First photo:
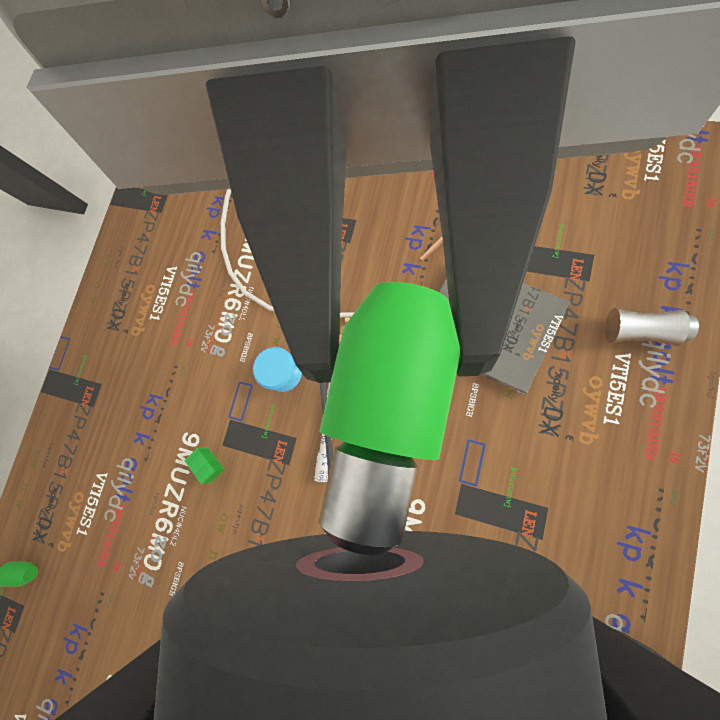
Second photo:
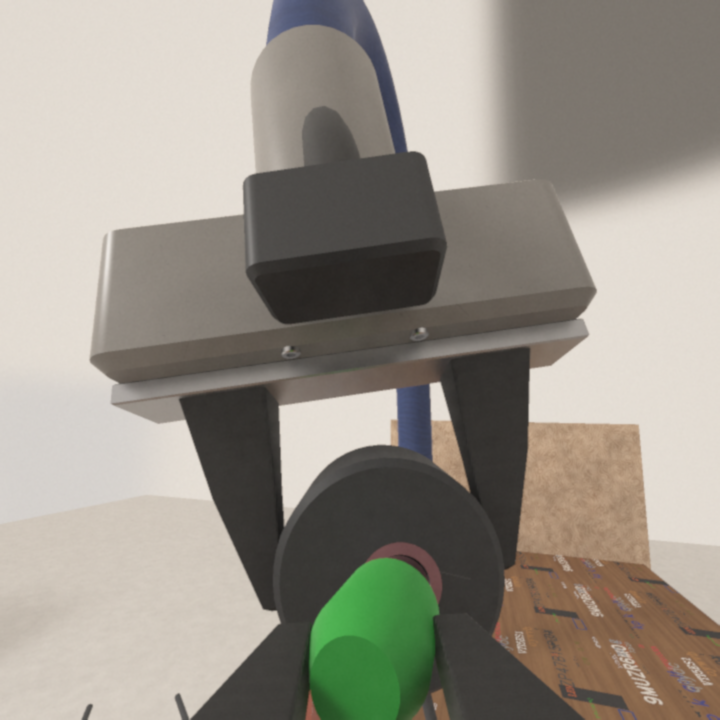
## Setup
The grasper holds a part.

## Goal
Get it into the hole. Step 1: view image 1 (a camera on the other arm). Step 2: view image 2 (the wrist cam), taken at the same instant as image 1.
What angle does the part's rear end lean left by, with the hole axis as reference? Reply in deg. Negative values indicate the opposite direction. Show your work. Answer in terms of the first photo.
Tip at (357, 541)
30 mm back along its center line: (401, 337)
If it were straight, that would be at (354, 339)
The difference has a component of 46.0 px right
At about 6.45 px/mm, that's 46.0 / 6.45 = 7.1 mm
Its rear end leans asin(7.1 / 30) = 14° that way, so its tip points left
Answer: -14
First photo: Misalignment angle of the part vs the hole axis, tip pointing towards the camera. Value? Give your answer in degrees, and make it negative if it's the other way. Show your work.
If it were straight, the part would be seen about 79° from end-on
It's seen about 71° from end-on
Its rear end leans 79 - 71 = 8° towards the camera, so its tip points away from the camera
Answer: -8
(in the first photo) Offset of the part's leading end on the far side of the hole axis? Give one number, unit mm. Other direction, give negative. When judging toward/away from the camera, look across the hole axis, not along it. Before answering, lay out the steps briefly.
The first photo: tip at (357, 541), hole at (360, 560)
The second photo: tip at (401, 584), hole at (400, 585)
Let g be the gap along the axis, d the offset away from the first photo's camera, and s the offset to the right in the first photo
s ≈ -0.2 mm
In the first photo it looks 2.4 mm out along the axis: 0.97 g + 0.24 d = 2.4
In the second photo it looks -0.1 mm out along the axis: 0.41 g + 0.91 d - 0.03 s = -0.1
Solving: g = 2.8 mm, d = -1.4 mm
Answer: -1.4
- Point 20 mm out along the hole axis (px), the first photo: (357, 421)
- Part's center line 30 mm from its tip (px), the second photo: (366, 659)
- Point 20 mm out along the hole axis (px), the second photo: (412, 641)
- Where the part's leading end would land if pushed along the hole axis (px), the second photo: (400, 578)
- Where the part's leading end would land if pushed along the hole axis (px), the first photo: (358, 563)
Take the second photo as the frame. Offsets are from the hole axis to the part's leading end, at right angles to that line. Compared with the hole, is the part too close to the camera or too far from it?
Too close
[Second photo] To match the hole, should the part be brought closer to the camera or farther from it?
Farther
